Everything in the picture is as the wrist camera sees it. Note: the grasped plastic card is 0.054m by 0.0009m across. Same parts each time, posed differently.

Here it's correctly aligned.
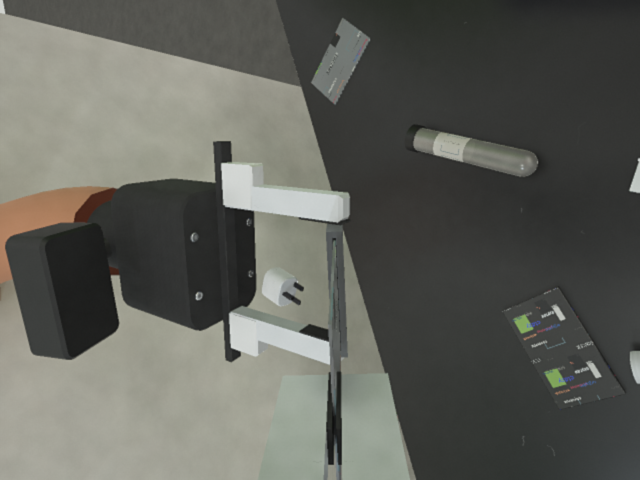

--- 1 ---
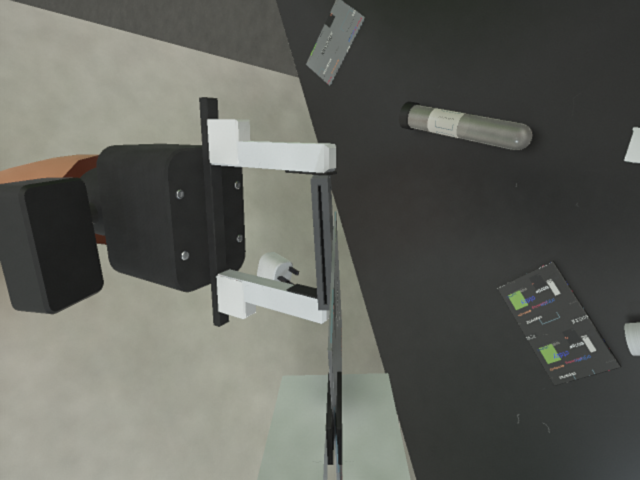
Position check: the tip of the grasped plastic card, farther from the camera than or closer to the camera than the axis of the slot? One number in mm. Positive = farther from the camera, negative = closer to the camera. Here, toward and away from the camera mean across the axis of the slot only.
8.1

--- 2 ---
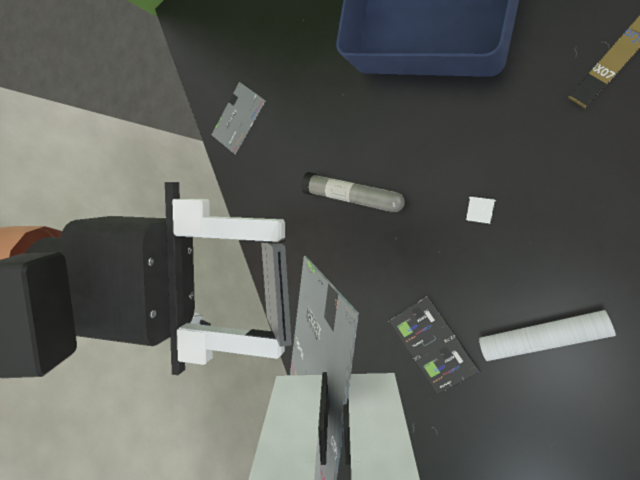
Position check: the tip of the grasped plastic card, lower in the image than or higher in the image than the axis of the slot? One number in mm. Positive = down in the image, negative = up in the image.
-7.2
